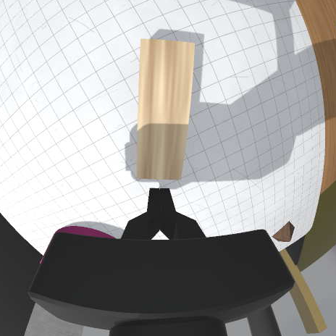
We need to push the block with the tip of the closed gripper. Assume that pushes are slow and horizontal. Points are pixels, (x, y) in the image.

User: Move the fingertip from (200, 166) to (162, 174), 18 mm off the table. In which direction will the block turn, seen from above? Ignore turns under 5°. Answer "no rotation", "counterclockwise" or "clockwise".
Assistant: clockwise
